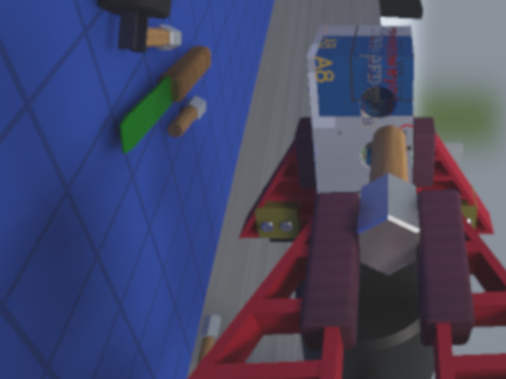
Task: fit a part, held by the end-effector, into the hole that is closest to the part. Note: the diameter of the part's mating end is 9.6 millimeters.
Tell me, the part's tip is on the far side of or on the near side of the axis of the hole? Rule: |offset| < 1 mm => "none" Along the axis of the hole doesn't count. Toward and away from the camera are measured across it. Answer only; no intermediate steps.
near side

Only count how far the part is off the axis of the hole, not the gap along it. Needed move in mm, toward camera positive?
-3.7 mm

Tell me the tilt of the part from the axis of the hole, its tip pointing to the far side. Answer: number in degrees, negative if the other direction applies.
6

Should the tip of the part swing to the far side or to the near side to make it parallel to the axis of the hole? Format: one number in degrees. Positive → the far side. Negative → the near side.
-6
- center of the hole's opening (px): (377, 103)
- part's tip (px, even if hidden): (389, 139)
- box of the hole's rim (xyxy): [359, 87, 395, 118]
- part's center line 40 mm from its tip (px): (388, 224)
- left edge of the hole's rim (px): (359, 102)
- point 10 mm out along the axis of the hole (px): (376, 117)
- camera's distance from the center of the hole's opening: 16.8 cm
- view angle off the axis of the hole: 28 degrees
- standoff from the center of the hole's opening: 28.7 mm
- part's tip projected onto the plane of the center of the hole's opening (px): (389, 94)
